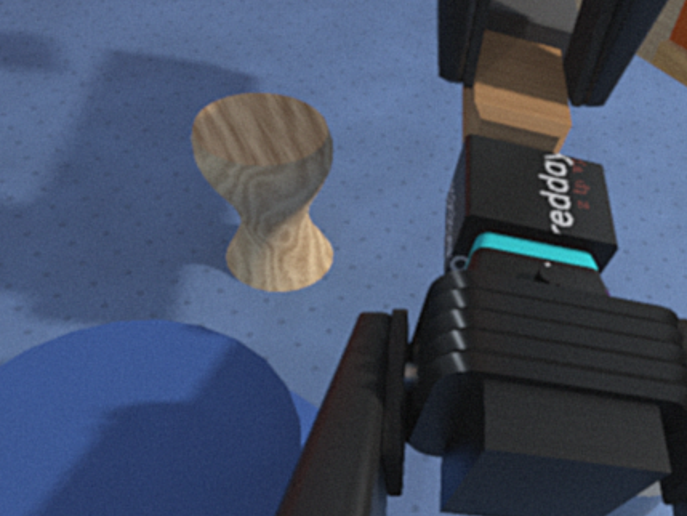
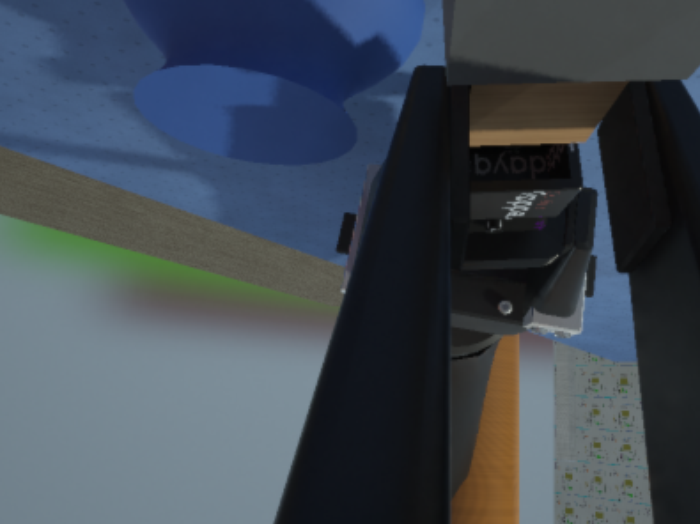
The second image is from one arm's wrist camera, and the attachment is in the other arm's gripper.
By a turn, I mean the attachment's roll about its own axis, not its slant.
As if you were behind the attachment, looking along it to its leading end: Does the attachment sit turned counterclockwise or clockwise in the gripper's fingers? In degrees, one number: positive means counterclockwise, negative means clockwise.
-12
